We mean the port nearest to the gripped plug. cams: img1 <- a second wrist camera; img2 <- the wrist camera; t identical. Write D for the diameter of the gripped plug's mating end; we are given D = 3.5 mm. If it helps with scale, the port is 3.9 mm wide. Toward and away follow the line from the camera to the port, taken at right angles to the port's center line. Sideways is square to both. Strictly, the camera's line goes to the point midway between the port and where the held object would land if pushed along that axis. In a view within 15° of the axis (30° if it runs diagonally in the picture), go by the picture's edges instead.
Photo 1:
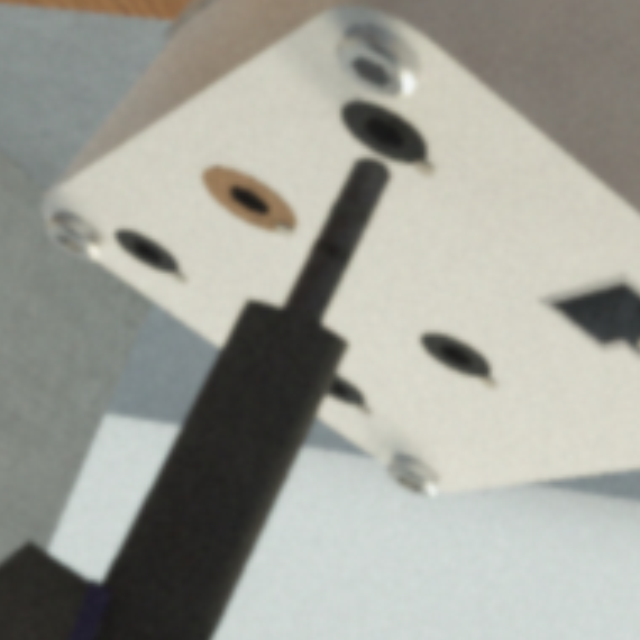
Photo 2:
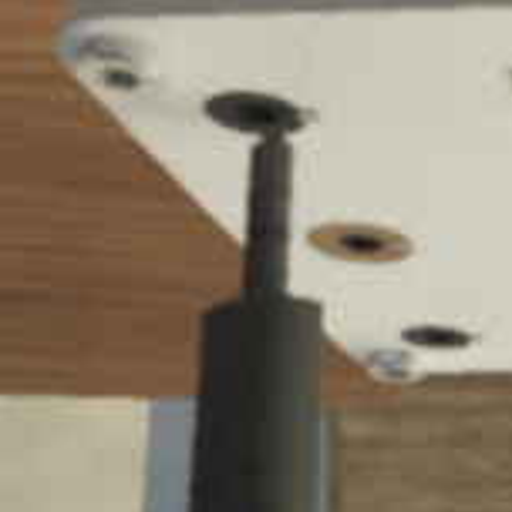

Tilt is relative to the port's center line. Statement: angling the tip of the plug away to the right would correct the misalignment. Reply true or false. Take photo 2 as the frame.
true
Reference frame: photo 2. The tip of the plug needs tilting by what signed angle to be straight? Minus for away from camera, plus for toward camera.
-3°
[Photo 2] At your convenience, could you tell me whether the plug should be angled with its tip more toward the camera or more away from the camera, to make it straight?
Away
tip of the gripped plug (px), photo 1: (375, 163)
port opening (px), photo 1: (384, 132)
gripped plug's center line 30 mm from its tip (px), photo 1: (194, 535)
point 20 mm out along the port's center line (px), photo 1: (250, 344)
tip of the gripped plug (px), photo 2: (272, 142)
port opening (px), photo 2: (255, 114)
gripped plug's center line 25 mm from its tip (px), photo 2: (256, 459)
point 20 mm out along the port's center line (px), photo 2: (187, 354)
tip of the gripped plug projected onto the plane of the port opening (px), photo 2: (277, 122)
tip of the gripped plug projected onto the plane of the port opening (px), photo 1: (386, 146)
